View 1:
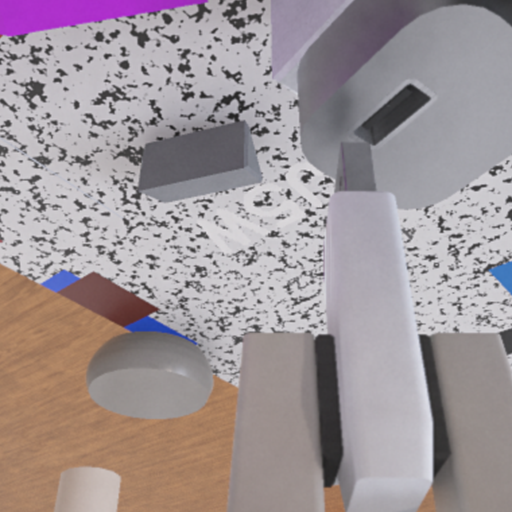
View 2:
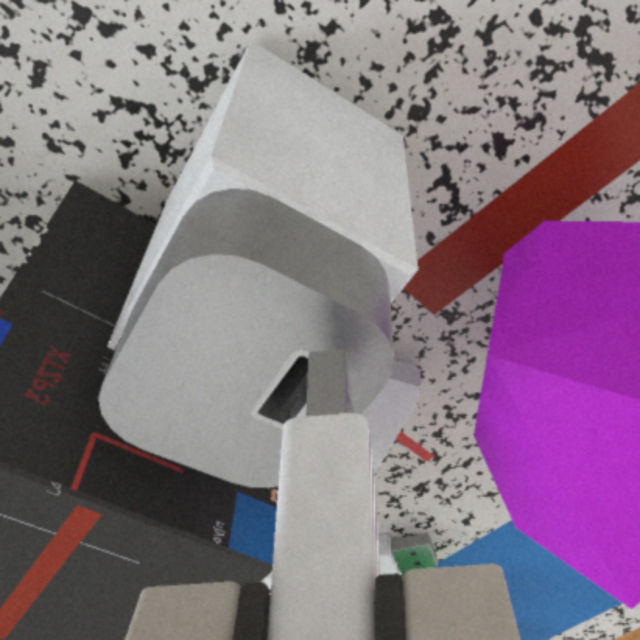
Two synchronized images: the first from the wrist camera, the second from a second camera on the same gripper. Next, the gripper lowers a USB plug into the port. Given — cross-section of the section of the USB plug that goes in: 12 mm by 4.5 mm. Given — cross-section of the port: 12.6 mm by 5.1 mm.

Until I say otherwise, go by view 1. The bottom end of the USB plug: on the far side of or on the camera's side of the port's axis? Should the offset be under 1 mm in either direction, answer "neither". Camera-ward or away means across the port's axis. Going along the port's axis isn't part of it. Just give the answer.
far side
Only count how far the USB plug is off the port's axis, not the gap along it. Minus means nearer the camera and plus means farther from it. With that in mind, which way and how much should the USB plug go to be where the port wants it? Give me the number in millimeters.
-4.4 mm
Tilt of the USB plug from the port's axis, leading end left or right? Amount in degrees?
0°
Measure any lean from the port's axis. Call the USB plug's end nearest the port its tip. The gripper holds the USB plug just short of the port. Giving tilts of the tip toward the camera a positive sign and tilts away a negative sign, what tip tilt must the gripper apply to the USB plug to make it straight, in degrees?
+3°
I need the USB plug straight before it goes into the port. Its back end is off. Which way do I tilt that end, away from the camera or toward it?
Away from the camera.
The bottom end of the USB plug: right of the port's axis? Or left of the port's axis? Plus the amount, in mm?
7.4 mm left
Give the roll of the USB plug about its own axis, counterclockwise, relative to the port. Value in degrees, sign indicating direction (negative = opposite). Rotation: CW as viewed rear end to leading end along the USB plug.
37
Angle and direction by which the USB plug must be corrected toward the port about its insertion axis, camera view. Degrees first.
37° clockwise
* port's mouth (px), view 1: [391, 115]
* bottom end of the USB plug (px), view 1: [350, 170]
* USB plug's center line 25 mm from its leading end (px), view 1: [364, 296]
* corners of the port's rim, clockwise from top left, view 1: [351, 132], [409, 82], [432, 98], [374, 146]
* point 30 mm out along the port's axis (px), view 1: [418, 270]
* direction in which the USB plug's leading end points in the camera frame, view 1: [0.02, -0.77, 0.64]
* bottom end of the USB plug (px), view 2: [332, 384]
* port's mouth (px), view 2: [293, 391]
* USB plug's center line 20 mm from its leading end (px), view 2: [331, 515]
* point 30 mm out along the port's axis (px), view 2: [275, 579]
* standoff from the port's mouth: 5.9 mm
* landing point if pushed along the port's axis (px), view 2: [333, 354]
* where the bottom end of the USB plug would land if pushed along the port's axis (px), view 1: [347, 144]
